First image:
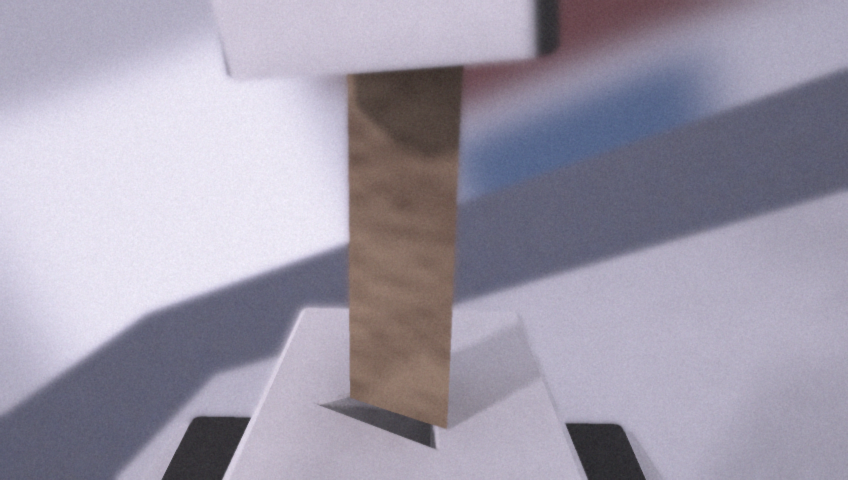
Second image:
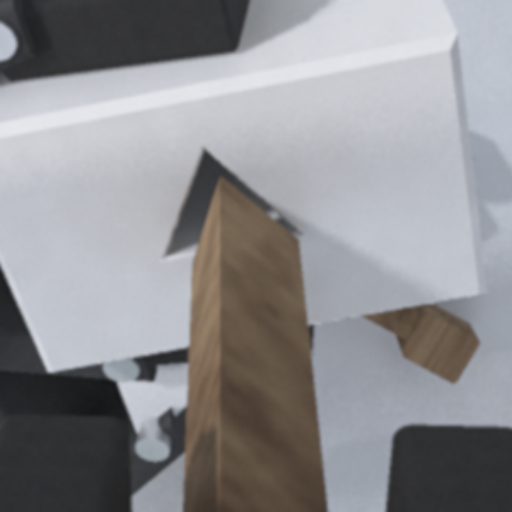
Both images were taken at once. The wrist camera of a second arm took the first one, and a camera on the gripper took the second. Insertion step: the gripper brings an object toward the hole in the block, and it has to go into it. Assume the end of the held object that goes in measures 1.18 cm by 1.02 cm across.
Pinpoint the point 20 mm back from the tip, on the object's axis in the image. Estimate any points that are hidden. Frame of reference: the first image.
(416, 223)
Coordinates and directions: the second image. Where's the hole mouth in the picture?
(223, 215)
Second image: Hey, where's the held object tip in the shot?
(237, 227)
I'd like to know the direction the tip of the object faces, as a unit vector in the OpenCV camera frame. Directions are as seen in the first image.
[-0.03, 0.96, 0.29]
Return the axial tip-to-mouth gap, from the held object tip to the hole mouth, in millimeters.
0.1
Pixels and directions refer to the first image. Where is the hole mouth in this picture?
(395, 404)
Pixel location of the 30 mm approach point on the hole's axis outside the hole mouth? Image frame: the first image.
(400, 124)
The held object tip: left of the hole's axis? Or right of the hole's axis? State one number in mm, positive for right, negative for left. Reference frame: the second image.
1.5
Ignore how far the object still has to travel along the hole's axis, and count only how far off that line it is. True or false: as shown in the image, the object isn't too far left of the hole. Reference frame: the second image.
True
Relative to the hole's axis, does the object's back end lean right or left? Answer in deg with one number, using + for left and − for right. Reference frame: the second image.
0
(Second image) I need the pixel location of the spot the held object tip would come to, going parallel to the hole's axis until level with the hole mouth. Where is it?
(237, 226)
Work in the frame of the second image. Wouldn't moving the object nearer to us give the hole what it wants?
Yes
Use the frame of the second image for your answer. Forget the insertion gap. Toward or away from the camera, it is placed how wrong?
Too far away from the camera
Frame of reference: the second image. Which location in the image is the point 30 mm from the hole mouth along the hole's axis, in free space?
(223, 446)
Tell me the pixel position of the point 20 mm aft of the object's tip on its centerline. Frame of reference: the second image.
(240, 367)
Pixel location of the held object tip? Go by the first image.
(411, 397)
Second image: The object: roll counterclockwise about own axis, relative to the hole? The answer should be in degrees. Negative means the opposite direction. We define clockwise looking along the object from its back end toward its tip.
2
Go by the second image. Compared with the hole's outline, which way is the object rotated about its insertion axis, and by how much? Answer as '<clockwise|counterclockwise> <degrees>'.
counterclockwise 2
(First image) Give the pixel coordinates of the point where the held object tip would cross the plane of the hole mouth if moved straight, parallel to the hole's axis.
(411, 398)
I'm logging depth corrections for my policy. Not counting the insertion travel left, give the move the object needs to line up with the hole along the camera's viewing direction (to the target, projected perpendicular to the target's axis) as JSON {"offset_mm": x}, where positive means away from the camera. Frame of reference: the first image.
{"offset_mm": -1.1}
